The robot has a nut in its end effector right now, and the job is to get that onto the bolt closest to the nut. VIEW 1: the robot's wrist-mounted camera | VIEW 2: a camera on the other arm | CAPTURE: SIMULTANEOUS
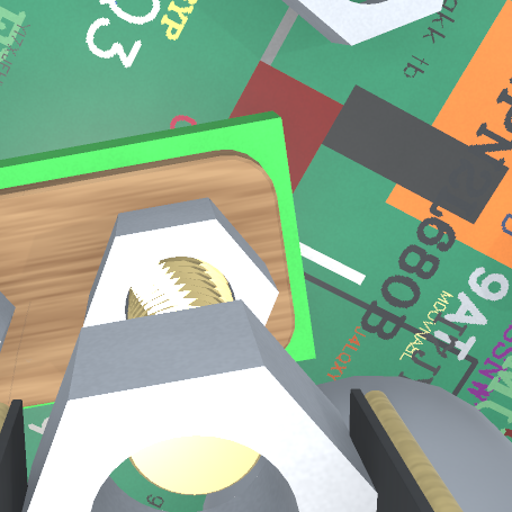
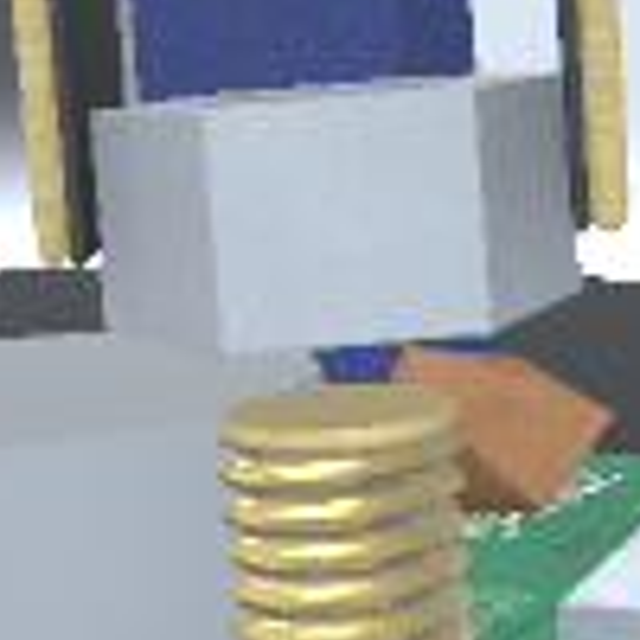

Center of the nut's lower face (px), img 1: (184, 436)
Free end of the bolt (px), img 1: (195, 433)
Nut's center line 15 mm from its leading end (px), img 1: (191, 502)
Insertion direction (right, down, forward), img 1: [-0.02, -0.22, 0.97]
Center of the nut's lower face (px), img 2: (343, 311)
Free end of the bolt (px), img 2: (335, 405)
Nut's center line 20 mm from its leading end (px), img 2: (326, 96)
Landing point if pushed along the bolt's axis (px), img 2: (351, 417)
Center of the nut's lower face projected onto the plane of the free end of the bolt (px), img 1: (181, 401)

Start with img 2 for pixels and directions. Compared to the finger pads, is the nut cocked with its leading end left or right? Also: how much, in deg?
0 degrees

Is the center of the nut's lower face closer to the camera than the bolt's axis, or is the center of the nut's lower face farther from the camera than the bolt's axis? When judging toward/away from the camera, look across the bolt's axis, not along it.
Closer

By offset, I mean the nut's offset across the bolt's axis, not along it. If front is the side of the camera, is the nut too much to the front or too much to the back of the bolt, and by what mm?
Too much to the front, 5.7 mm.

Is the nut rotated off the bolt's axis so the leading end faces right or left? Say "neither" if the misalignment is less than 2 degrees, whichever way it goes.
neither

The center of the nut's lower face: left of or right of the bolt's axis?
Right

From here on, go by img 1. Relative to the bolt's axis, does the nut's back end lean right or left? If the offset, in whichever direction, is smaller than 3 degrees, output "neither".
neither

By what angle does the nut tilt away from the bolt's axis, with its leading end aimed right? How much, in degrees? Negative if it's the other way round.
0
